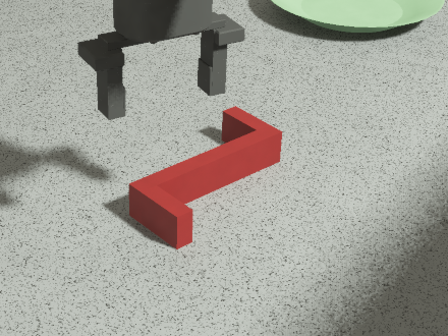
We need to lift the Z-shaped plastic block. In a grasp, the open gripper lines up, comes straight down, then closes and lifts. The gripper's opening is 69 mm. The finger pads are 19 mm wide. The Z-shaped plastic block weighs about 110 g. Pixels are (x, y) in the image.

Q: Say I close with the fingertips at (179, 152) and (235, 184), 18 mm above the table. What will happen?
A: It's held firmly, and lifts cleanly.
